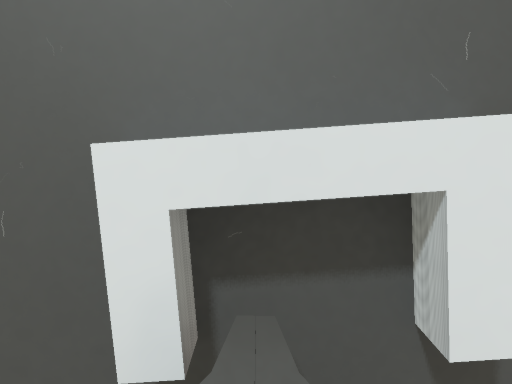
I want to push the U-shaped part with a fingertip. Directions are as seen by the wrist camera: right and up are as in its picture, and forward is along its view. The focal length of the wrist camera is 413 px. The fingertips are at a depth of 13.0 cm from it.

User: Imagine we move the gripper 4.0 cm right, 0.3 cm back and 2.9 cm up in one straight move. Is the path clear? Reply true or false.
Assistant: true
